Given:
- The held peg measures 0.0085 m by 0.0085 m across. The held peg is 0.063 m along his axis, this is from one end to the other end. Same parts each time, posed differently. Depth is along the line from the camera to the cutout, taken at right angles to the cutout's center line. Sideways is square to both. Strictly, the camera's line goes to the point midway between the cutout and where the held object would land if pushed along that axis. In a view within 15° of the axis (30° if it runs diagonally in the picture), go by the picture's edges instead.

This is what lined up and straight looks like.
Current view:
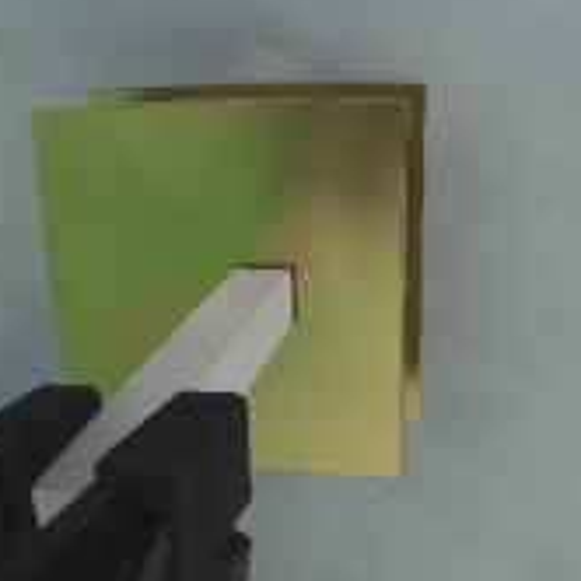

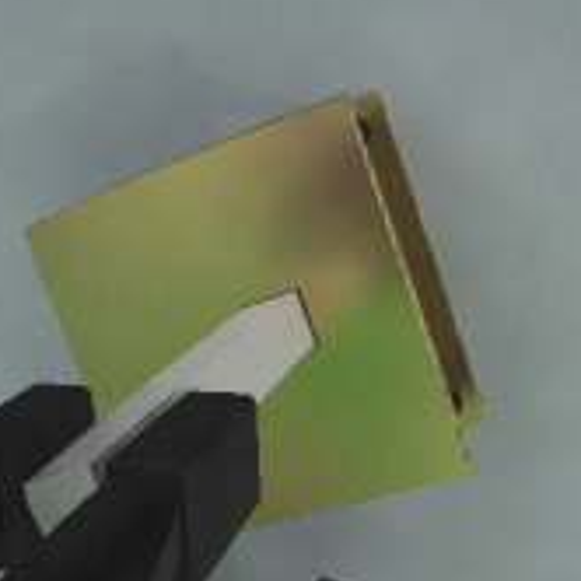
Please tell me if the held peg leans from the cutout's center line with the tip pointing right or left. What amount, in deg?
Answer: 0°
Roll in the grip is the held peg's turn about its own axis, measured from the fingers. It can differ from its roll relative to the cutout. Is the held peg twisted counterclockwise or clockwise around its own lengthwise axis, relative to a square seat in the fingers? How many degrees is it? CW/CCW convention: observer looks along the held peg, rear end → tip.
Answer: counterclockwise, 20°
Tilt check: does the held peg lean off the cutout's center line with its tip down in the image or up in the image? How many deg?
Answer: 0°
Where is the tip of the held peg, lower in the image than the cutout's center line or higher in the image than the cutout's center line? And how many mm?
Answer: higher, 0.1 mm
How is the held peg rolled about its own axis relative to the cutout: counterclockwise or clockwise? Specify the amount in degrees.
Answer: 0°

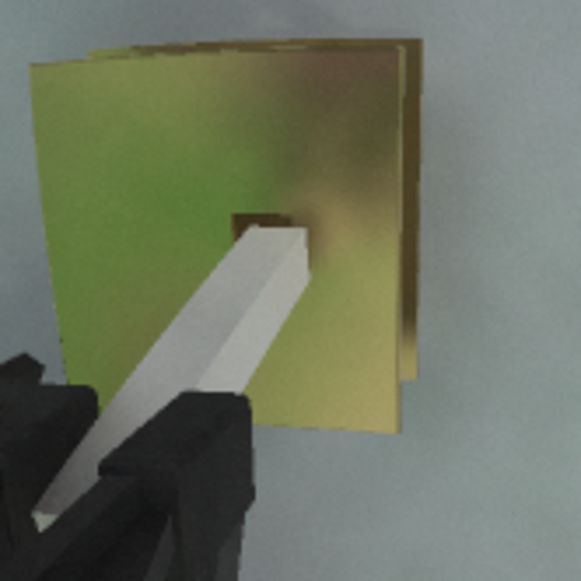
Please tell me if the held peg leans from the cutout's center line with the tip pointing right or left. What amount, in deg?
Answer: right, 3°
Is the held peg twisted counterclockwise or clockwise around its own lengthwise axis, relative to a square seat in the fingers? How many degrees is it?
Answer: 0°
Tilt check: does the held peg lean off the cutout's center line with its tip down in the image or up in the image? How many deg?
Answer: up, 8°
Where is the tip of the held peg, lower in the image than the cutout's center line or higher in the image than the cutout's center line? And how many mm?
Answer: lower, 0.4 mm
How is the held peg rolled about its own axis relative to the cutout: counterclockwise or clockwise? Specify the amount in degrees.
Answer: 0°

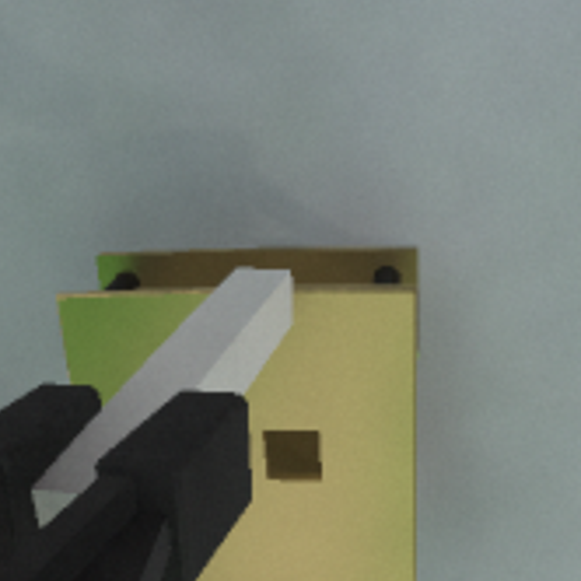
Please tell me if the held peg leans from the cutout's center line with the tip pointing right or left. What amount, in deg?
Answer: right, 7°
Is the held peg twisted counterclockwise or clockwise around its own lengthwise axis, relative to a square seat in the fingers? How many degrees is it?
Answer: clockwise, 1°
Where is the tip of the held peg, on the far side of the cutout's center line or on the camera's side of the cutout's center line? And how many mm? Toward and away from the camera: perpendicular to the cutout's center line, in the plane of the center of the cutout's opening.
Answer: camera's side, 27.5 mm
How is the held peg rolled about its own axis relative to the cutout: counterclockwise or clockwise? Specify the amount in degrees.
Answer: clockwise, 1°

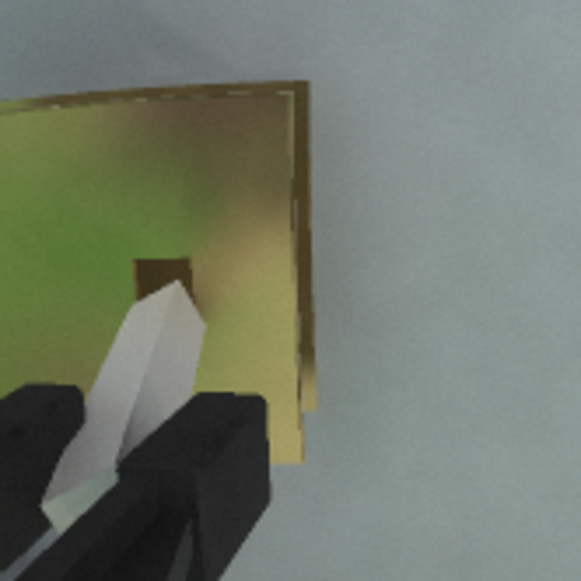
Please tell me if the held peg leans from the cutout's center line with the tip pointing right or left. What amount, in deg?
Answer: left, 9°
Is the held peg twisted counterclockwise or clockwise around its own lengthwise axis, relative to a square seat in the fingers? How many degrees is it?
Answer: counterclockwise, 26°
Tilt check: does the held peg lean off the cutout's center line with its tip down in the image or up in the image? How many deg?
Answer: down, 2°
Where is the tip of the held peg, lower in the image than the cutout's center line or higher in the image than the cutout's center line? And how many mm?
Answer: lower, 3.6 mm
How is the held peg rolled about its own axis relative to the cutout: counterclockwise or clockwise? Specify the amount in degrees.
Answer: counterclockwise, 25°

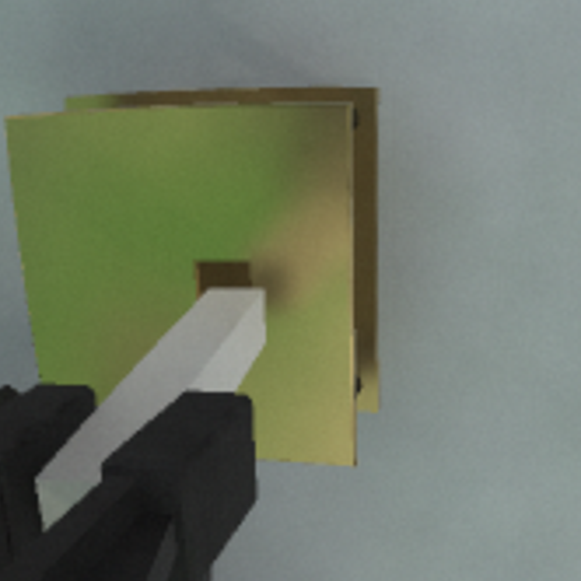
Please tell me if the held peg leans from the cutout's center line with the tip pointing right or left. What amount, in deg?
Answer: left, 5°
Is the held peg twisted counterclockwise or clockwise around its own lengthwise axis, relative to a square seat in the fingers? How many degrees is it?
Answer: clockwise, 1°
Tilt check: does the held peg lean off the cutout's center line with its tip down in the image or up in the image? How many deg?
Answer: down, 3°
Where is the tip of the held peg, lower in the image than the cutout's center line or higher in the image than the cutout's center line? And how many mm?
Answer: lower, 2.0 mm
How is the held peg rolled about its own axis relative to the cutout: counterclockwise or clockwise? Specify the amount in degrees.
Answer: clockwise, 1°
